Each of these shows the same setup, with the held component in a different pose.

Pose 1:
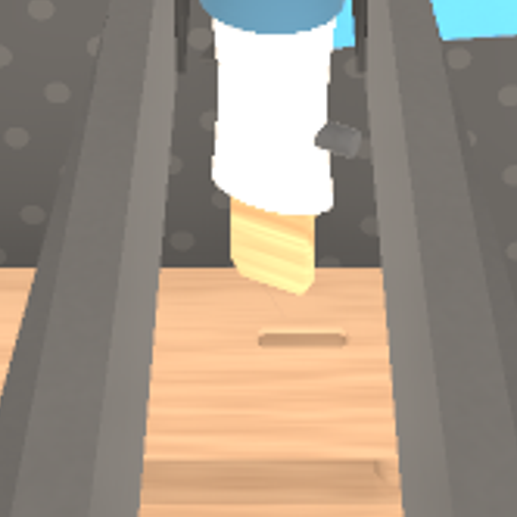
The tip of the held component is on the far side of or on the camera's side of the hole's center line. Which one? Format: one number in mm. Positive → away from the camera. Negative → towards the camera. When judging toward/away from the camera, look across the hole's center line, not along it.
-3.8

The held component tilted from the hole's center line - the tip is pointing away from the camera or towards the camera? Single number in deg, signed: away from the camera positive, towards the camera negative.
1

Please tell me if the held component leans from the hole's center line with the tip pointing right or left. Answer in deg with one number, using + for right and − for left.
0

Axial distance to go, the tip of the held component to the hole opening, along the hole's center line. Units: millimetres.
13.4 mm

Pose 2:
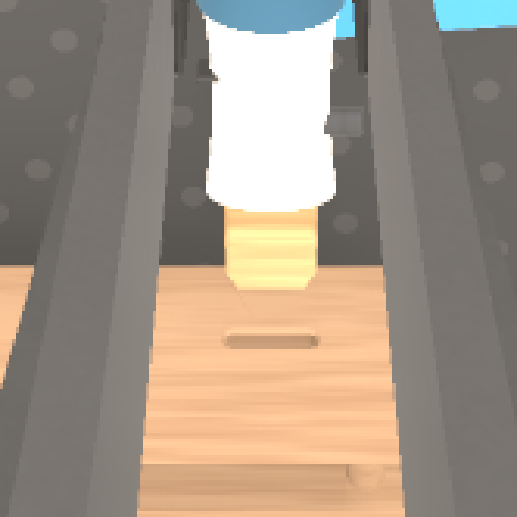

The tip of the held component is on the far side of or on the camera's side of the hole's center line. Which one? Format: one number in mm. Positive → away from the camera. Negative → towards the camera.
0.0

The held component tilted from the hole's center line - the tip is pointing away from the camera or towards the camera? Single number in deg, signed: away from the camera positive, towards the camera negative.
0

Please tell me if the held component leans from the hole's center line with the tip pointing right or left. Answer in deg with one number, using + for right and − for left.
0

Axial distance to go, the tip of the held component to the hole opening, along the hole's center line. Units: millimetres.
9.3 mm
